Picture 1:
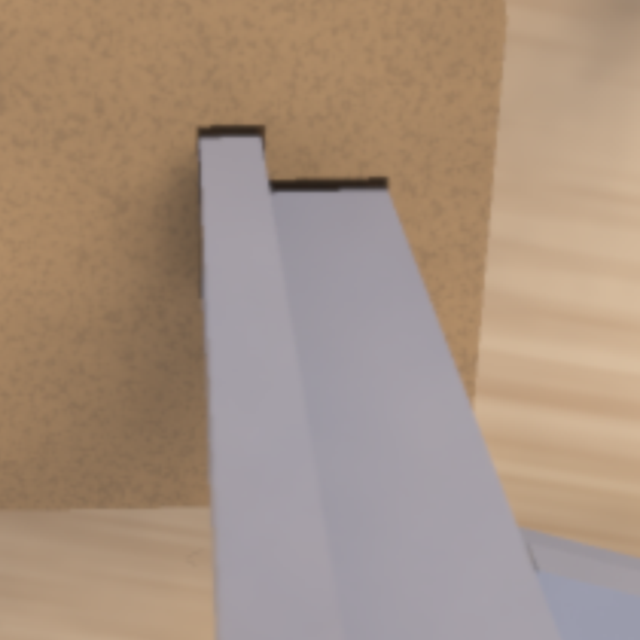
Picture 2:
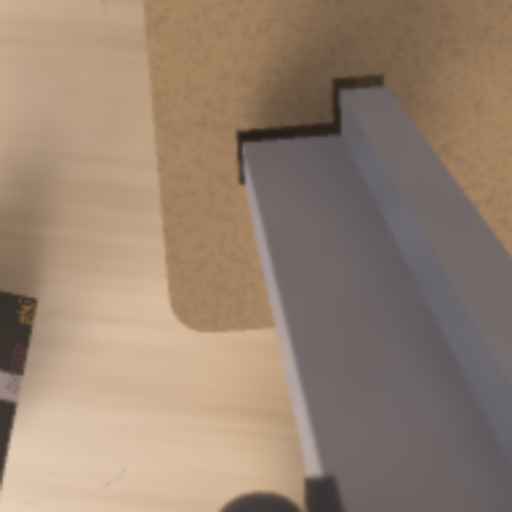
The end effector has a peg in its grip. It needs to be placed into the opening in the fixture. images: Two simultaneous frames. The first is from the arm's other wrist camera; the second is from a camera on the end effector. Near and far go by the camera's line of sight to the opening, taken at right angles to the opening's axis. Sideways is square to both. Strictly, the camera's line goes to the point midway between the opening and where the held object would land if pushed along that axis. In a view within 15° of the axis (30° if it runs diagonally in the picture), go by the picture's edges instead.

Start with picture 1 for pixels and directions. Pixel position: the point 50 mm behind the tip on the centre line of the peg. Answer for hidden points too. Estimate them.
(341, 462)
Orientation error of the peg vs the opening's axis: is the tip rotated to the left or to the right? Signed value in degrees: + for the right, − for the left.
-0.4
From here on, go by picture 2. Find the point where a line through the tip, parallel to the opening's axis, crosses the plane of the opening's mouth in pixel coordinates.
(312, 153)
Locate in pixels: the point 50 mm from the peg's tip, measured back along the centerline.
(378, 314)
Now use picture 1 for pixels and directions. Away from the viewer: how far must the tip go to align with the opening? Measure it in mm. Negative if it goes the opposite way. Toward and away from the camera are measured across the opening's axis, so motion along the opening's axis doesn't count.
0.4
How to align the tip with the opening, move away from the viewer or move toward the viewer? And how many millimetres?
Away, 0.4 mm
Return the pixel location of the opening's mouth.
(292, 213)
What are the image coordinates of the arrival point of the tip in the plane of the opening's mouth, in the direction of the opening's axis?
(291, 210)
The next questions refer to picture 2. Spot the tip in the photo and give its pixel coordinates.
(314, 159)
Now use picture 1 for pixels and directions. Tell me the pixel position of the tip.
(292, 219)
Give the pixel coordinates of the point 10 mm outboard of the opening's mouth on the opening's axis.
(299, 248)
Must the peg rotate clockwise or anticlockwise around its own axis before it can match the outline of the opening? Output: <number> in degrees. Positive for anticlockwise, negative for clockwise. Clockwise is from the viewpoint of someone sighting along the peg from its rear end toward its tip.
0.0
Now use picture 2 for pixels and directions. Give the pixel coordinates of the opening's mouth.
(311, 151)
